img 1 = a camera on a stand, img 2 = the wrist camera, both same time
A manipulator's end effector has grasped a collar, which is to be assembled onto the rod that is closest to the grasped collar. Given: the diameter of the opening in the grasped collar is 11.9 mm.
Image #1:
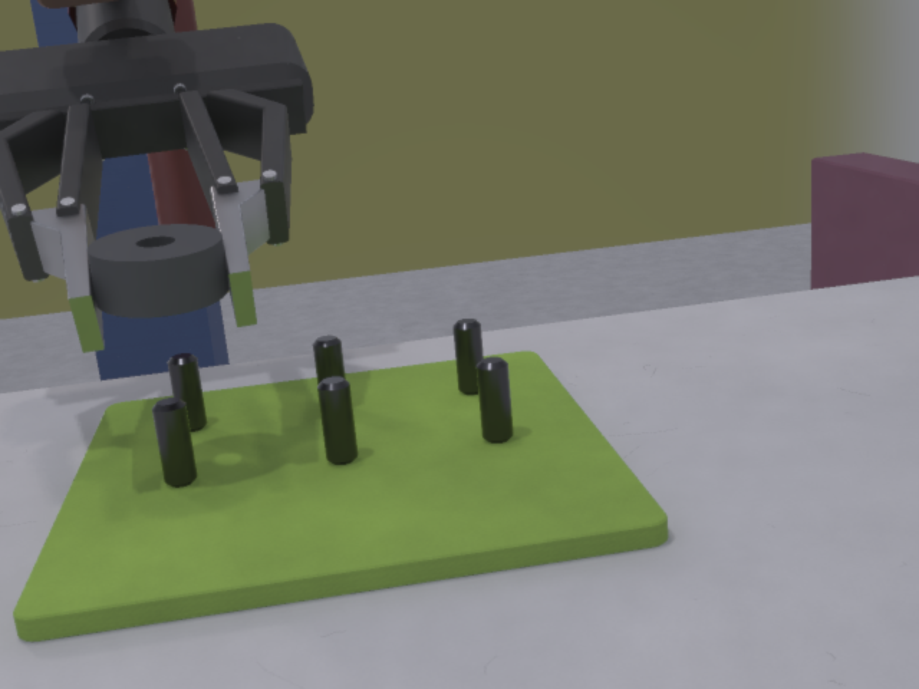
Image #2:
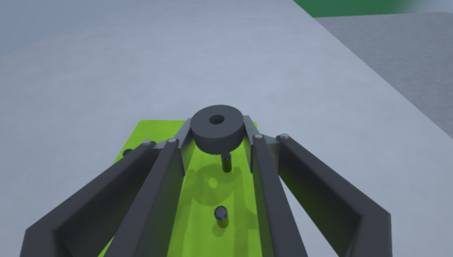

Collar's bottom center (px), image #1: [163, 296]
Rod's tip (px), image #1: [168, 401]
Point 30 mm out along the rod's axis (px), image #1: [152, 310]
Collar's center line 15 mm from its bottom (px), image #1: [156, 249]
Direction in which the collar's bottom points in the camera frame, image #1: [0.04, 0.93, 0.37]
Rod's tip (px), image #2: [225, 154]
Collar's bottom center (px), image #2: [219, 136]
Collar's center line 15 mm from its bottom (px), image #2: [217, 122]
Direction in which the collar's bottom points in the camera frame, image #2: [0.08, 0.75, 0.66]
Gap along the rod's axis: 3.32 cm
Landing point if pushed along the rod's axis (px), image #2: [222, 158]
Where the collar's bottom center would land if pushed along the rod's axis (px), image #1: [180, 396]

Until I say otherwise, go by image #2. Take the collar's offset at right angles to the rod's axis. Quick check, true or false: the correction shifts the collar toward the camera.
False

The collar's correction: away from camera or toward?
Away from the camera.

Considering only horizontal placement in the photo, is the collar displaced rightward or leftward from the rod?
It's displaced leftward.

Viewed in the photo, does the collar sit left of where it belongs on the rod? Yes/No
Yes

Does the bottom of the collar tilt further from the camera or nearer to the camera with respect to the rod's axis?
Nearer

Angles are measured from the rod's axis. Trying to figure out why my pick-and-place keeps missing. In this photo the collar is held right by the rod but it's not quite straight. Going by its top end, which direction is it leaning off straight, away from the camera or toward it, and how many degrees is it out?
Away from the camera, 6°

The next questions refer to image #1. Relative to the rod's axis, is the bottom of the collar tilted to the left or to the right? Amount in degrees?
Left, 1°

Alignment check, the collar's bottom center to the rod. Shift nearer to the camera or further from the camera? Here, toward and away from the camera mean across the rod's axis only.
Nearer
